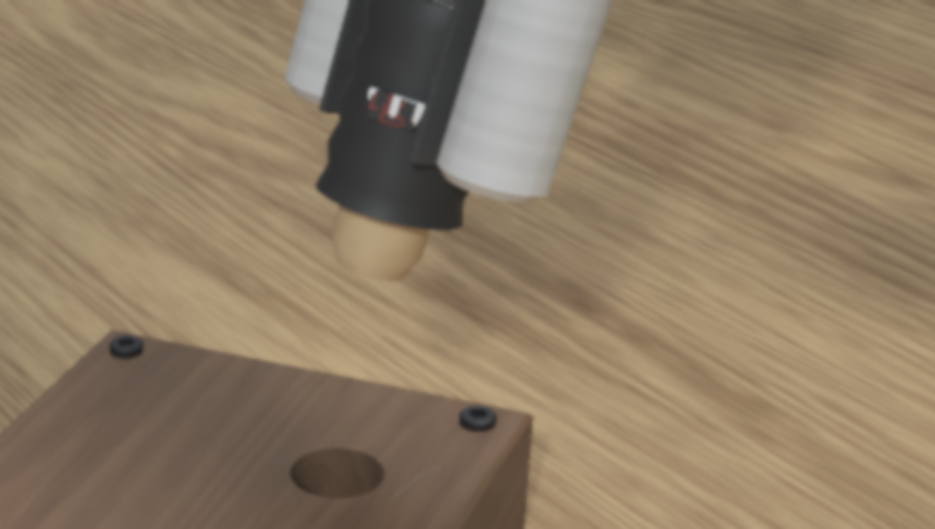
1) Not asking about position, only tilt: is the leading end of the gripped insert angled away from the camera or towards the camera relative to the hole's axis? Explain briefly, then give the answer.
If it were straight, the gripped insert would be seen about 64° from end-on
It's seen about 75° from end-on
Its back end leans 75 - 64 = 11° away from the camera, so its leading end points towards the camera
Answer: Towards
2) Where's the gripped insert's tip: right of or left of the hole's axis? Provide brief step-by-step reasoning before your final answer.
Leading end at (369, 268), hole at (337, 472)
Gap along the axis ≈ 26.2 mm
Pushed straight in, it lands at (364, 464)
Its miss has a component of 27.5 px right
Scale that way ≈ 8.36 px/mm
Offset = 27.5 / 8.36 = 3.3 mm
Answer: Right
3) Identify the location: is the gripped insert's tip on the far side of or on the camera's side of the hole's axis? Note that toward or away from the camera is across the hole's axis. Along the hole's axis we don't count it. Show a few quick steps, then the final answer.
Leading end at (369, 268), hole at (337, 472)
Gap along the axis ≈ 26.2 mm
Pushed straight in, it lands at (364, 464)
Its miss has a component of 8.6 px away from the camera
Scale that way ≈ 4.4 px/mm
Offset = 8.6 / 4.4 = 2.0 mm
Answer: Far side
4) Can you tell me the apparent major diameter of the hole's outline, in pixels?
95
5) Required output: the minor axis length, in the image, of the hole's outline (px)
50
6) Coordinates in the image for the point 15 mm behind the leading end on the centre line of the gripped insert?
(407, 140)
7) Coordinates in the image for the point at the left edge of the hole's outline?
(289, 471)
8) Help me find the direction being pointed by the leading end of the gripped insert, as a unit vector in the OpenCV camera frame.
[-0.22, 0.88, 0.41]
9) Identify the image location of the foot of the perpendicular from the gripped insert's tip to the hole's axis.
(340, 275)
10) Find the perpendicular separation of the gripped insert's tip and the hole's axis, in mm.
3.8
